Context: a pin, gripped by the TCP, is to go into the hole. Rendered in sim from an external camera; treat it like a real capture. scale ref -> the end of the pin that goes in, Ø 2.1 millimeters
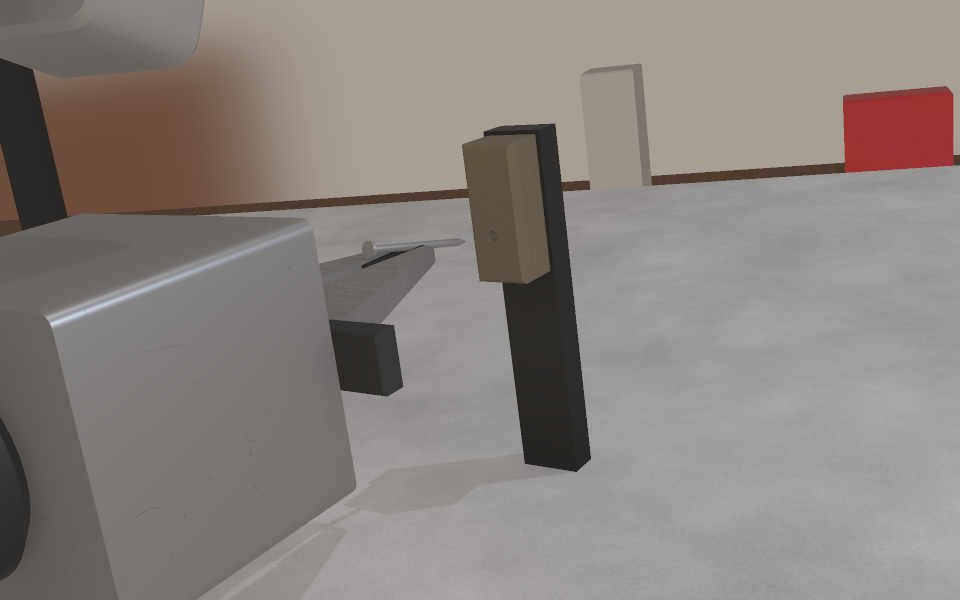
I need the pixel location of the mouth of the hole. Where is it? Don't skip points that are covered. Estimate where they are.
[492, 236]

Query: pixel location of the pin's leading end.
[465, 241]

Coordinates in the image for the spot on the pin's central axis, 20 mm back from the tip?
[410, 246]

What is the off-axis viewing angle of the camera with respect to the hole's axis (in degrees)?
36°

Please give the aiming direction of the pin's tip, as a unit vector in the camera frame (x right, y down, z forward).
[0.70, -0.10, 0.71]

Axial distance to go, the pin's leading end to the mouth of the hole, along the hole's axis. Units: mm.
0 mm

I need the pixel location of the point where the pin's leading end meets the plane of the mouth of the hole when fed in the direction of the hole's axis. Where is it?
[466, 241]

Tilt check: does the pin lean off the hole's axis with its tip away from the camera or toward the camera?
toward

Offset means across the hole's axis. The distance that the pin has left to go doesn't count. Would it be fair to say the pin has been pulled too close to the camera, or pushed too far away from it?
pushed

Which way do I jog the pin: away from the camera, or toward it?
toward
